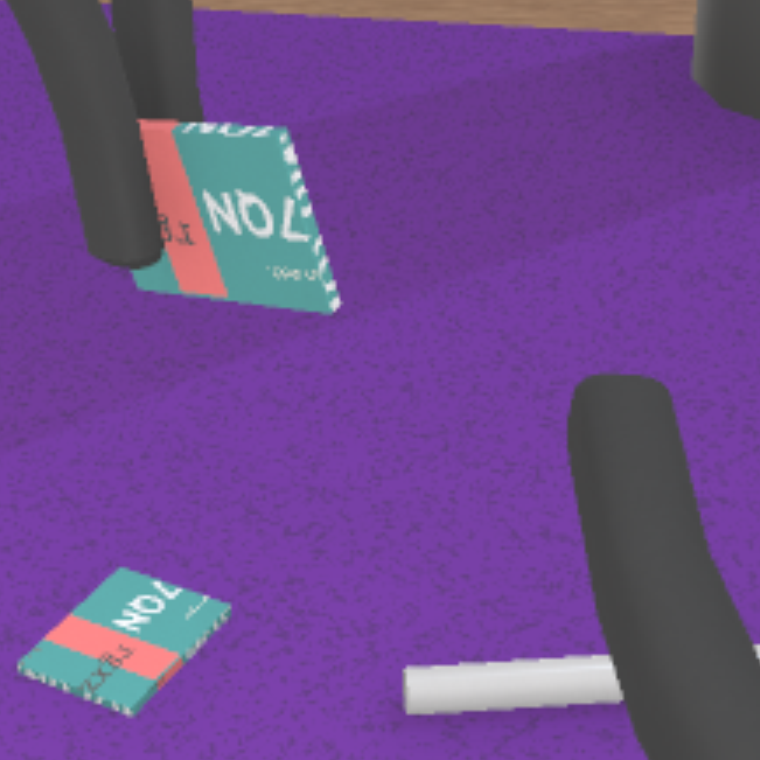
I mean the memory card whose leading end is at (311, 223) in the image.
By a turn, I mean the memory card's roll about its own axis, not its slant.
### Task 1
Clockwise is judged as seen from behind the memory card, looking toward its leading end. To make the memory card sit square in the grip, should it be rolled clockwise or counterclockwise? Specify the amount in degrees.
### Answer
9° counterclockwise

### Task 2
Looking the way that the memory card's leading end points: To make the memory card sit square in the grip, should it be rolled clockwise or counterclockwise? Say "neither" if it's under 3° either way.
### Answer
Counterclockwise
